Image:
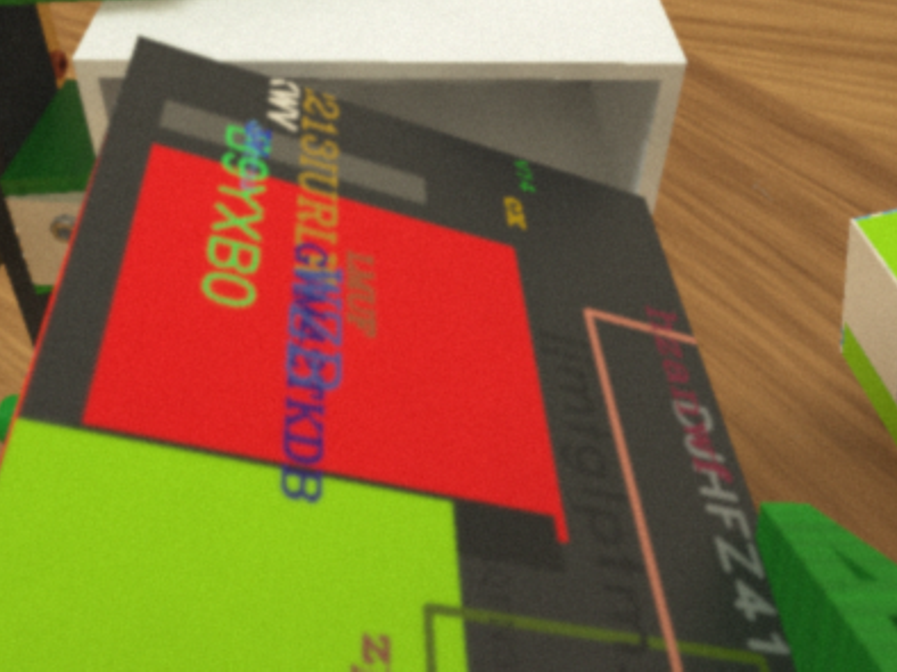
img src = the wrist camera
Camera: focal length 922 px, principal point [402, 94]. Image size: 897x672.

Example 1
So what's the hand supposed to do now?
Swing the gripped book's tail end 3° to the left and 2° toward the viewer, pivoting on its leading end. Twist it 24° anticlockwise, as seen from its tail end. Then slide it straight in.
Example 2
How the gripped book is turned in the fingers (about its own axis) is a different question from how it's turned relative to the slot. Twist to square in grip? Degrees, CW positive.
-24°
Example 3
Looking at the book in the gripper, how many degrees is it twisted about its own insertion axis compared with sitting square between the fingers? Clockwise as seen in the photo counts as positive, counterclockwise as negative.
24°
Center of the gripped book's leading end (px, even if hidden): [376, 177]
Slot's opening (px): [380, 156]
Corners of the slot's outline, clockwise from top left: [97, 76], [661, 79], [631, 227], [131, 225]
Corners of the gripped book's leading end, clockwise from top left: [142, 36], [634, 194], [558, 286], [100, 159]
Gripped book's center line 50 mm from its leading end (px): [392, 648]
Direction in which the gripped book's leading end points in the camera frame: [-0.04, -0.62, 0.78]
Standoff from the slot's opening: 3.9 mm
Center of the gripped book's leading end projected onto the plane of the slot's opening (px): [377, 155]
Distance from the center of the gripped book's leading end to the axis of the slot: 0.4 mm
